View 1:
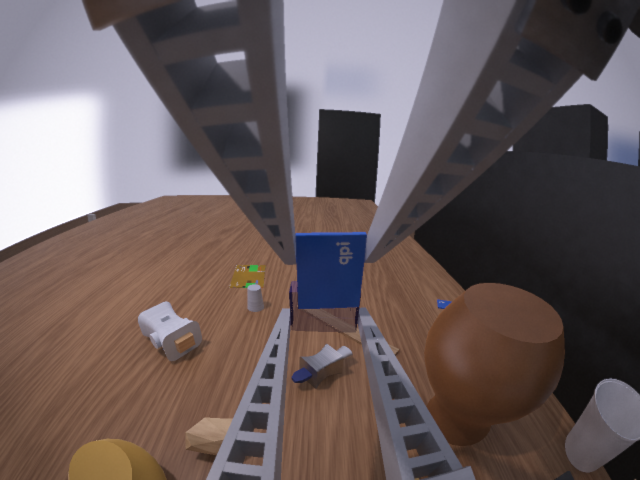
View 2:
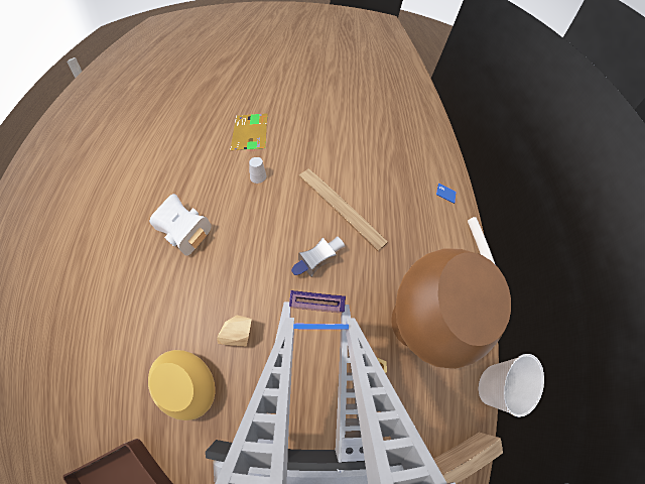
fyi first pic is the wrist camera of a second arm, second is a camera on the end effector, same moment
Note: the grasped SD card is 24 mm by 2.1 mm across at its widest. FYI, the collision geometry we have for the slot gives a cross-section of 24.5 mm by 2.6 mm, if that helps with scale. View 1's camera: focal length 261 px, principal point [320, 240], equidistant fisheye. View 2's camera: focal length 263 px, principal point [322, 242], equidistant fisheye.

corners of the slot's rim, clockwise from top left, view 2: [295, 296], [339, 301], [339, 305], [295, 301]

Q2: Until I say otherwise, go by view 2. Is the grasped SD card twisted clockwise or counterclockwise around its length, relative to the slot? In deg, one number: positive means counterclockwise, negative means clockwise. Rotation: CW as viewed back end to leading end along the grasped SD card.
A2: 5
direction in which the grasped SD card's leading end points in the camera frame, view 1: [-0.01, 0.90, 0.44]
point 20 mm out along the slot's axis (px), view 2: [319, 298]

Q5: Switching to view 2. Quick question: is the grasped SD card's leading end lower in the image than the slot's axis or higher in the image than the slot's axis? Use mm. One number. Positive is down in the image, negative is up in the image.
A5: 13.5

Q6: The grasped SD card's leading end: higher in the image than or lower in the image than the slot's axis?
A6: lower
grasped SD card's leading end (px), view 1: [328, 307]
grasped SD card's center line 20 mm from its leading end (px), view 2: [319, 326]
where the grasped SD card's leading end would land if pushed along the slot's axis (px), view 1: [328, 307]
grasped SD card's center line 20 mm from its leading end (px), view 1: [330, 264]
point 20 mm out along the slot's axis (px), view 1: [326, 247]
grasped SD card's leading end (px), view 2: [318, 325]
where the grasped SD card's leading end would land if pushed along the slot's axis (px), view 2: [318, 325]
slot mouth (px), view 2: [317, 301]

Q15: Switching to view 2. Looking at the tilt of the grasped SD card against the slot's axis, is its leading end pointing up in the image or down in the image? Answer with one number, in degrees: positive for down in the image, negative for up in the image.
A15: 0
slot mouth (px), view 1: [325, 287]
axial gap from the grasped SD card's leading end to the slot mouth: 0.2 mm
